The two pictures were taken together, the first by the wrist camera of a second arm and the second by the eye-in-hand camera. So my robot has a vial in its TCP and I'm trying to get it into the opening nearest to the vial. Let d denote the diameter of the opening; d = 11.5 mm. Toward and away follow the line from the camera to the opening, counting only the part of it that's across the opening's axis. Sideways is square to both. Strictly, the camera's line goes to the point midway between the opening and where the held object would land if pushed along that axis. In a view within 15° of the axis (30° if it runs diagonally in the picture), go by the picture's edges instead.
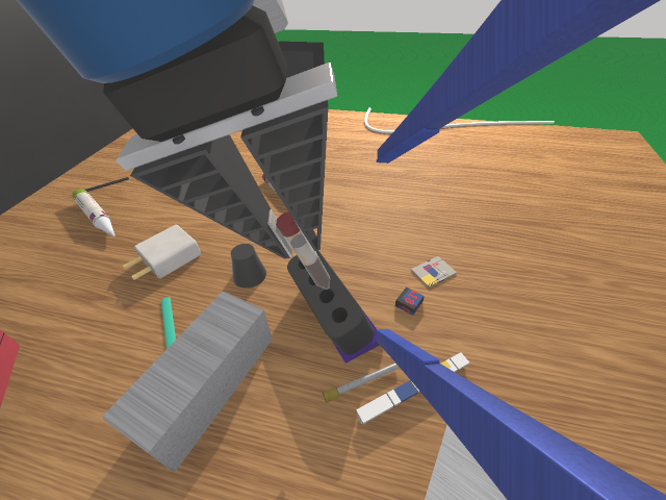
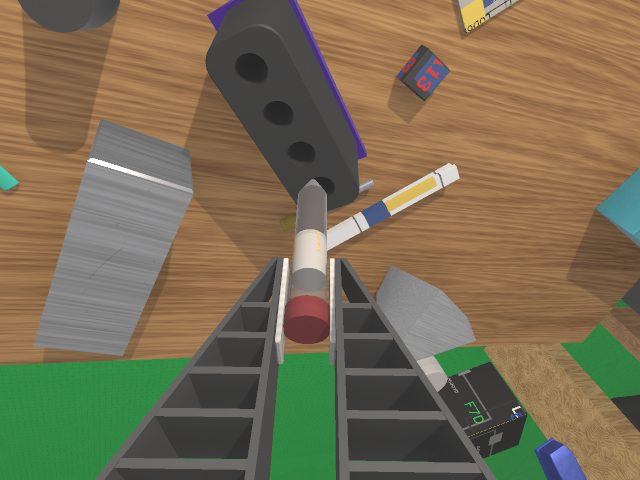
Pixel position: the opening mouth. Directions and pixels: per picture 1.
[326, 295]
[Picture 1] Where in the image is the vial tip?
[327, 288]
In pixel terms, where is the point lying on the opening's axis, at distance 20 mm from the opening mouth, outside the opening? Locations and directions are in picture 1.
[316, 282]
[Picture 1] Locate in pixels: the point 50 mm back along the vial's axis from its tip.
[299, 240]
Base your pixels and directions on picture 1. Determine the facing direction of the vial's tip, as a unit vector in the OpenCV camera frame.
[0.31, 0.63, 0.71]
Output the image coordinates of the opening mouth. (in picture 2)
[301, 154]
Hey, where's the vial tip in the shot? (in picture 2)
[313, 182]
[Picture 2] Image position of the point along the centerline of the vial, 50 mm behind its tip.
[308, 280]
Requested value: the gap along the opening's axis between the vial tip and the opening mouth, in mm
14.2 mm
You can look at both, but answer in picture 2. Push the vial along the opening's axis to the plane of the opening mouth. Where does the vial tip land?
[314, 159]
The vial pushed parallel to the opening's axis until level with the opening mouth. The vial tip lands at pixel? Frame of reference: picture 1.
[333, 297]
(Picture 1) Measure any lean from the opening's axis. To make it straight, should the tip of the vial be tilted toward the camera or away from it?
The tip should be tilted 3° away from the camera.
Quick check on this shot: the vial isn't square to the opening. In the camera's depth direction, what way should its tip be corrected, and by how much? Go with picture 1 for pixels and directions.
Away from the camera, 3°
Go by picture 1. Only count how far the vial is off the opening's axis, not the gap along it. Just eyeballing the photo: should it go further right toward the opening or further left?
It should go further left.
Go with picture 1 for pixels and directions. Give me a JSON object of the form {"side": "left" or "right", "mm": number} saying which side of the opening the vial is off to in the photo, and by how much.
{"side": "right", "mm": 3.4}
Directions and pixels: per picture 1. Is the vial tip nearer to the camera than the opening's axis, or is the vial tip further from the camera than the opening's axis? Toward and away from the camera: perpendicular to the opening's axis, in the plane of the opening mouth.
nearer
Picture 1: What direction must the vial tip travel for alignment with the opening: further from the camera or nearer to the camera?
further
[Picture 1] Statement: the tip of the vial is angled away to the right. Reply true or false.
false
